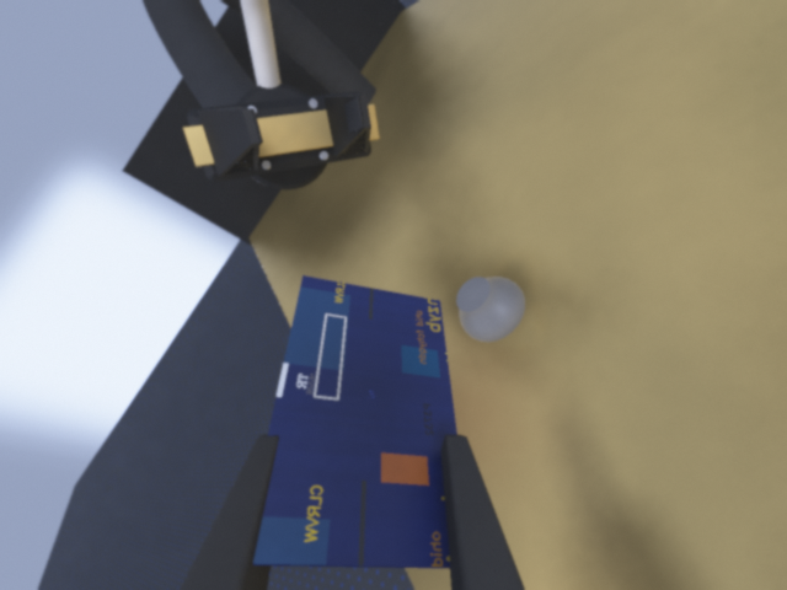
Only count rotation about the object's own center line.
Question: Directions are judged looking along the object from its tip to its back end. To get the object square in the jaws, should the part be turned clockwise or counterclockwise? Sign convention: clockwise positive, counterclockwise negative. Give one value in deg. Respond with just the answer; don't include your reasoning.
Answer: 16
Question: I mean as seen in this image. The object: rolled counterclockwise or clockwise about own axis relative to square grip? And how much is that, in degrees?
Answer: Clockwise, 16 degrees
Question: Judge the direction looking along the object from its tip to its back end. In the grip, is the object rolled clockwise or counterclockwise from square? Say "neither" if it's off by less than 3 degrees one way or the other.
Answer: Counterclockwise
